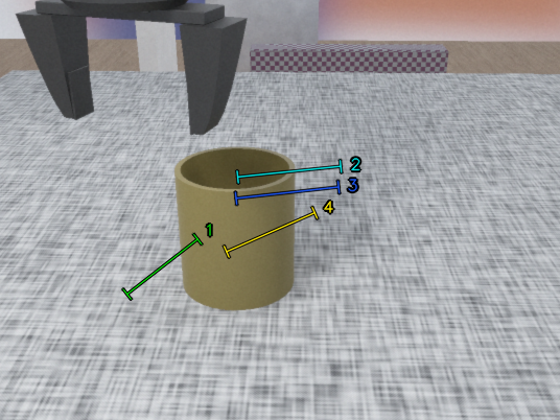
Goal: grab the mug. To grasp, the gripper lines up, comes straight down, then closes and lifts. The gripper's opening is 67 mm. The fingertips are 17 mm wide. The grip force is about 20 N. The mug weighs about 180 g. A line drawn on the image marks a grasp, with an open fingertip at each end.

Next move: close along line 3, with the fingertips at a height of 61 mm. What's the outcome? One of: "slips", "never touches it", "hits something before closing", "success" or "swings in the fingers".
success
